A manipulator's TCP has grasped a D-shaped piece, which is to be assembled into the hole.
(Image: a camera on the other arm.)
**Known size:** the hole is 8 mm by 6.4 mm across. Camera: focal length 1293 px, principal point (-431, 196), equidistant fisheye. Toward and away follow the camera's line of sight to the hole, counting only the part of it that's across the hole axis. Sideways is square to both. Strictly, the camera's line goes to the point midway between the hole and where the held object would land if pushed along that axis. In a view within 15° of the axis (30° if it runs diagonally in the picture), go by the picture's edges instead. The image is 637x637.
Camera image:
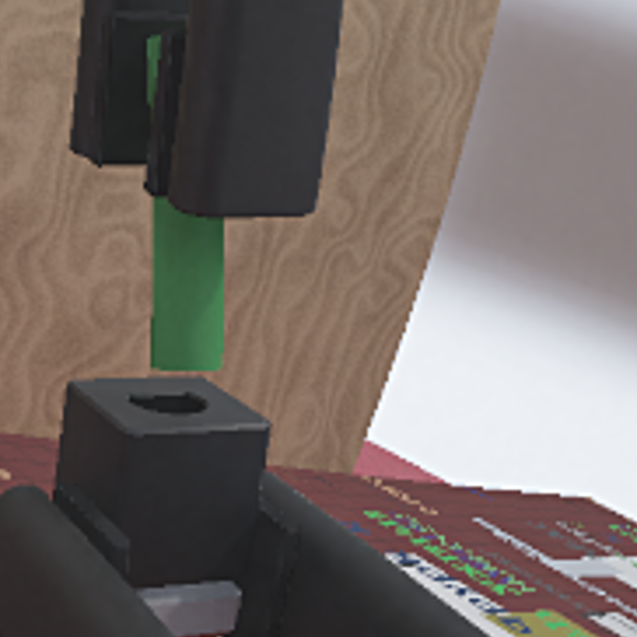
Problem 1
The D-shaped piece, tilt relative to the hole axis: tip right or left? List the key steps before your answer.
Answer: Tip at (186, 368)
10 mm back along its center line: (188, 264)
If it were straight, that would be at (198, 266)
The difference has a component of 10.1 px left
At about 10.09 px/mm, that's 10.1 / 10.09 = 1.0 mm
Its back end leans asin(1.0 / 10) = 6° that way, so its tip points right
=> right

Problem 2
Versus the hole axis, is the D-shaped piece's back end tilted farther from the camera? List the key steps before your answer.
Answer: If it were straight, the D-shaped piece would be seen about 75° from end-on
It's seen about 85° from end-on
Its back end leans 85 - 75 = 10° farther from the camera, so its tip points closer to the camera
=> yes

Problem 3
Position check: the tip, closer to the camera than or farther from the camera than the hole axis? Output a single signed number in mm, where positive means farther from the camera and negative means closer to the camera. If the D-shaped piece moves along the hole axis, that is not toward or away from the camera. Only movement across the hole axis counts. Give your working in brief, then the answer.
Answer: Tip at (186, 368), hole at (167, 400)
Gap along the axis ≈ 4.0 mm
Pushed straight in, it lands at (181, 407)
Its miss has a component of 5.2 px closer to the camera
Scale that way ≈ 2.97 px/mm
Offset = 5.2 / 2.97 = 1.8 mm
=> -1.8

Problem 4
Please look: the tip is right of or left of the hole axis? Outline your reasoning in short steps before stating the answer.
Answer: Tip at (186, 368), hole at (167, 400)
Gap along the axis ≈ 4.0 mm
Pushed straight in, it lands at (181, 407)
Its miss has a component of 14.5 px right
Scale that way ≈ 9.85 px/mm
Offset = 14.5 / 9.85 = 1.5 mm
=> right
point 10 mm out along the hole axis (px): (179, 302)
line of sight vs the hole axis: 73 degrees
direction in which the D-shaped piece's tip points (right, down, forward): [-0.01, 1.00, -0.04]
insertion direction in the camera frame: [-0.01, 0.99, 0.16]
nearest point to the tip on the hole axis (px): (172, 361)
